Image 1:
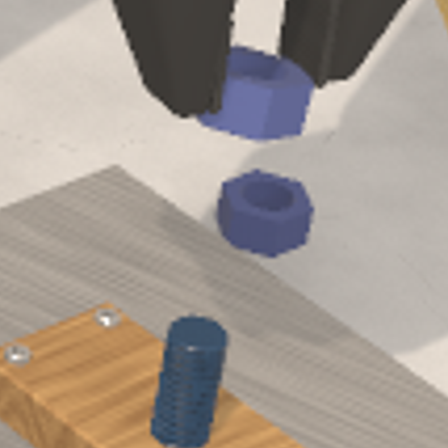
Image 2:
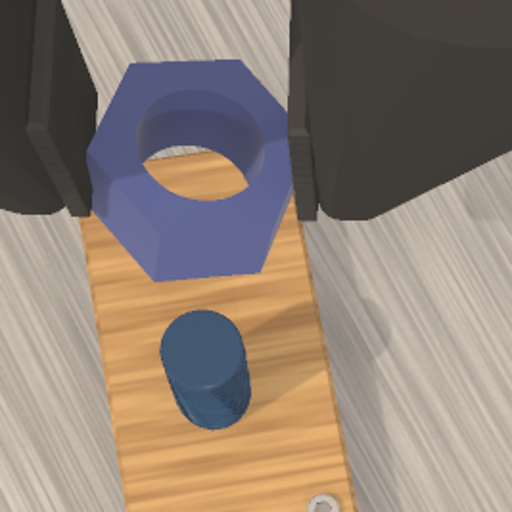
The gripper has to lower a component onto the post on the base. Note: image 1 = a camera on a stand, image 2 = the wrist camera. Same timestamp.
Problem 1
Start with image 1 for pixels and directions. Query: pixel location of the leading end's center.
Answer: [242, 119]

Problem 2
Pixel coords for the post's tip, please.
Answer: [199, 332]

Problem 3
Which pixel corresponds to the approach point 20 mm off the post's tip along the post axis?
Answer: [216, 244]

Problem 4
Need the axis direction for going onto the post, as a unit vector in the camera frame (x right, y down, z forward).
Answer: [-0.06, 0.80, 0.60]

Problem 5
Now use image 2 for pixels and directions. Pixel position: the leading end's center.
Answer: [192, 197]

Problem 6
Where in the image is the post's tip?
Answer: [201, 348]

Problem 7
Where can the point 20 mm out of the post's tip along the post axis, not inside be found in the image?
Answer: [189, 300]

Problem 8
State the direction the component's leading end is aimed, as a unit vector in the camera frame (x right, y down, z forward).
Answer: [-0.23, 0.32, 0.92]

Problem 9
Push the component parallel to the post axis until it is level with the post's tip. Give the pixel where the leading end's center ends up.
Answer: [220, 331]

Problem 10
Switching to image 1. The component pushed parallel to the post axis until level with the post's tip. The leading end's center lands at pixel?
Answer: [202, 322]

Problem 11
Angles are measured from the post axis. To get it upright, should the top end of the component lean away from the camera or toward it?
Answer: toward

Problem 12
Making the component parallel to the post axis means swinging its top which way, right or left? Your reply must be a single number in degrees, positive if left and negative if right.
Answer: 3

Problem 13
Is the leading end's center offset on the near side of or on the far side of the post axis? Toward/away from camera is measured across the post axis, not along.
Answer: far side

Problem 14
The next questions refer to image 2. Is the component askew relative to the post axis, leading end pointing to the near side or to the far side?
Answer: near side
